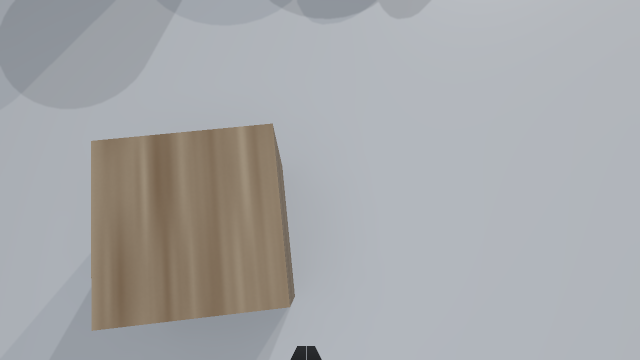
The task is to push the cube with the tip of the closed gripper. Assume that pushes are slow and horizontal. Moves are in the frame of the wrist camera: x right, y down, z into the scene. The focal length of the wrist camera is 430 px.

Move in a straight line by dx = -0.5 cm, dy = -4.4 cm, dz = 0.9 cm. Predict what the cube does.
It slides, and turns counterclockwise by about 35° (seen from above).

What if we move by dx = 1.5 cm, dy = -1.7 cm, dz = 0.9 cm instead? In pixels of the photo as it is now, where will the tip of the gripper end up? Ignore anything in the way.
(355, 291)

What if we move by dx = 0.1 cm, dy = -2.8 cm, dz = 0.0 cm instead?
(308, 260)

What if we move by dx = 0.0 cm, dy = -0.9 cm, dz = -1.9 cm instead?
(302, 350)
